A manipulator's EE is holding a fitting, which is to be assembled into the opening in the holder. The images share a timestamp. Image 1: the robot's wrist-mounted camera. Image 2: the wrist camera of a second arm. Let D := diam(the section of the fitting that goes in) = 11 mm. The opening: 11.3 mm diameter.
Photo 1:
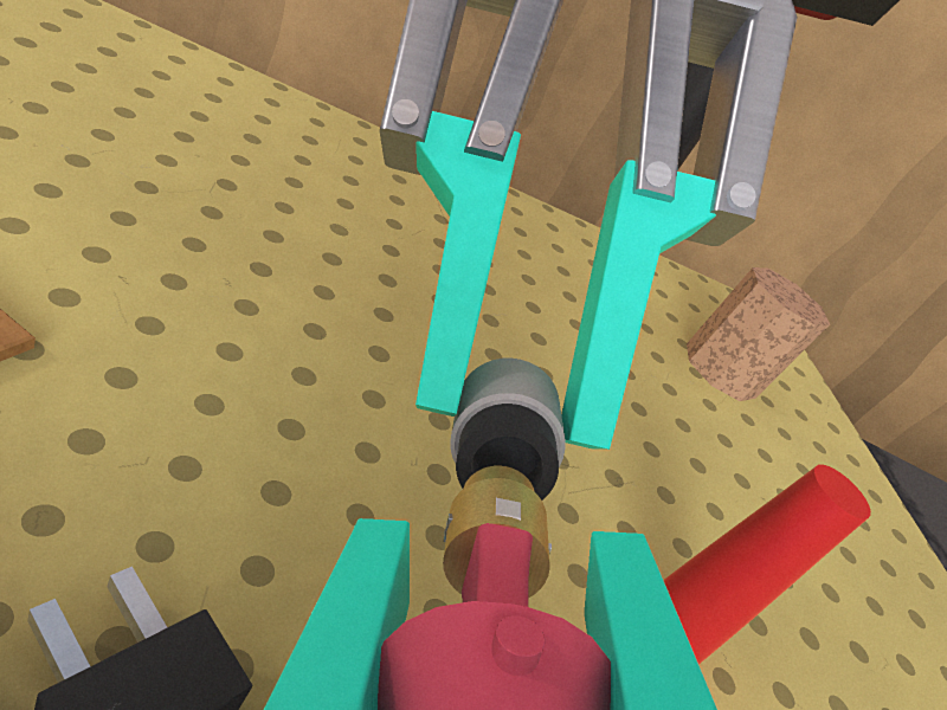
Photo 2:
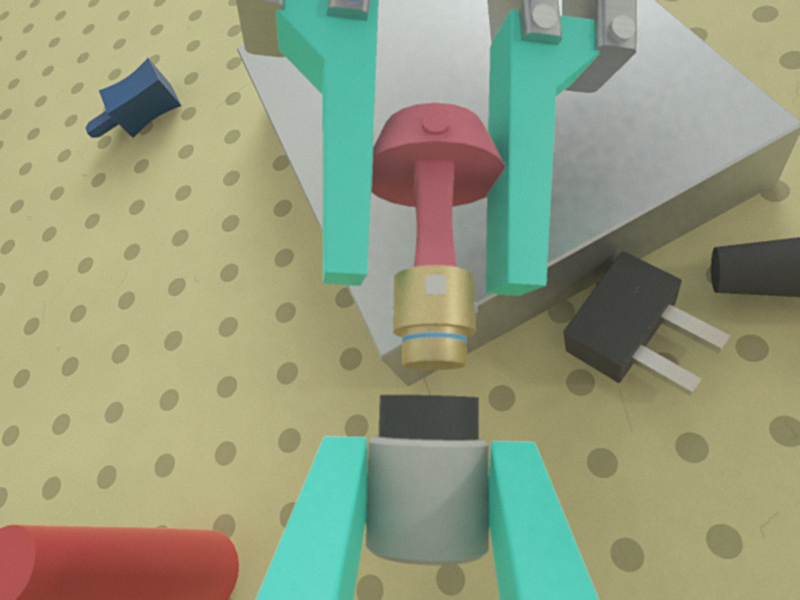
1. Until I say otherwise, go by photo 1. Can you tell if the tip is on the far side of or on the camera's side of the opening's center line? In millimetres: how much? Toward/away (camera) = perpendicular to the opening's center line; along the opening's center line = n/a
far side, 1.5 mm
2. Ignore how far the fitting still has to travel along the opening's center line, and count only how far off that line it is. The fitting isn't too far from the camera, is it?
Yes, it is.
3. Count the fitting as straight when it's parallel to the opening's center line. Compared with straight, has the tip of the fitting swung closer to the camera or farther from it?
closer
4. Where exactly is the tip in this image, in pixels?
(498, 494)
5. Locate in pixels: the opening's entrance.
(507, 468)
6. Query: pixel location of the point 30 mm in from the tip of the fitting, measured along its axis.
(493, 656)
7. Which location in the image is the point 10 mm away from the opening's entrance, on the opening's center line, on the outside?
(506, 503)
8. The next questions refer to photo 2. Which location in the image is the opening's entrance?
(429, 396)
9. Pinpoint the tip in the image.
(434, 365)
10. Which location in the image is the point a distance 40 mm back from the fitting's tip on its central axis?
(433, 153)
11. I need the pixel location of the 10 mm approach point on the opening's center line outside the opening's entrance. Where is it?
(430, 336)
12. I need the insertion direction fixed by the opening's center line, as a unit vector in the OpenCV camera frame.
[-0.02, 0.98, -0.19]
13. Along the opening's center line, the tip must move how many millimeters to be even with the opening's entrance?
5.2 mm
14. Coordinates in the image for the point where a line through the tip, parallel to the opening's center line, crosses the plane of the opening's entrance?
(434, 396)
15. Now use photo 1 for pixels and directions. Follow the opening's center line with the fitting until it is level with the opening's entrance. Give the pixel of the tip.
(499, 476)
